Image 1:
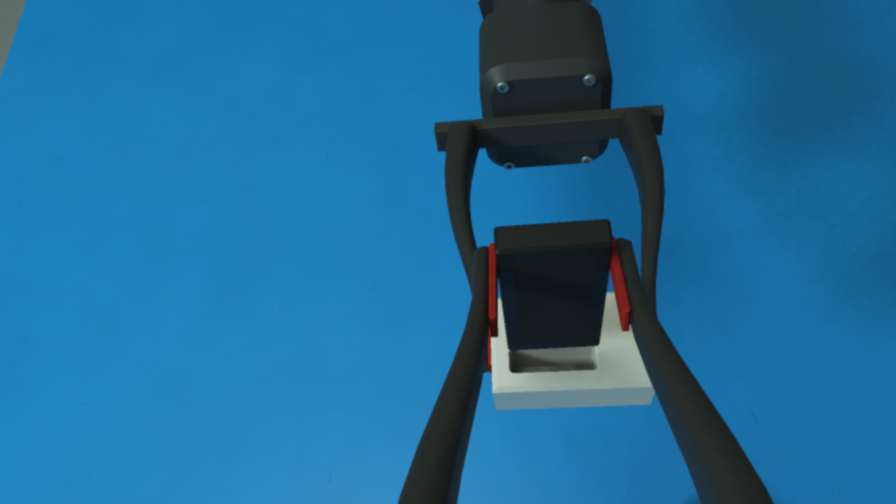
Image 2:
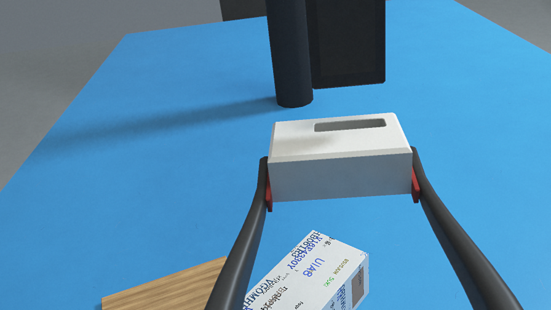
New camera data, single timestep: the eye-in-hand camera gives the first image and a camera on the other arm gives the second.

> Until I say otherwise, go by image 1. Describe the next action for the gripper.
It's lined up and straight, so guide it straight in.

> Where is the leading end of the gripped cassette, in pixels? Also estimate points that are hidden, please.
[552, 337]

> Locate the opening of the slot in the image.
[552, 359]

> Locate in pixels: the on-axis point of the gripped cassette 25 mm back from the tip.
[552, 298]

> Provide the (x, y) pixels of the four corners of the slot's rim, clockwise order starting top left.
[508, 349], [595, 345], [598, 369], [509, 373]

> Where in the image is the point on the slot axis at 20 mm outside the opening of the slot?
[552, 332]

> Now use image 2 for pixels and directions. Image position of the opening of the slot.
[349, 124]

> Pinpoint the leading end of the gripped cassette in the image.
[347, 83]

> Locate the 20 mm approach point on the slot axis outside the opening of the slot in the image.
[347, 73]

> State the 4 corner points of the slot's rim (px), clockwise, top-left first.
[313, 123], [383, 117], [386, 126], [314, 132]

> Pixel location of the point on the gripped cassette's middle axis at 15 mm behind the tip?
[346, 42]

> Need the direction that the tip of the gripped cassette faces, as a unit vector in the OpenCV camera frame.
[0.11, 0.88, 0.47]

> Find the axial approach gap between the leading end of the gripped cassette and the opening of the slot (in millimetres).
16.2

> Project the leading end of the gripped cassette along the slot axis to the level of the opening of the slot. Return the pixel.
[349, 124]

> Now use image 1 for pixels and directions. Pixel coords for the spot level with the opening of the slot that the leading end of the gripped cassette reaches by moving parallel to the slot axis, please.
[552, 359]
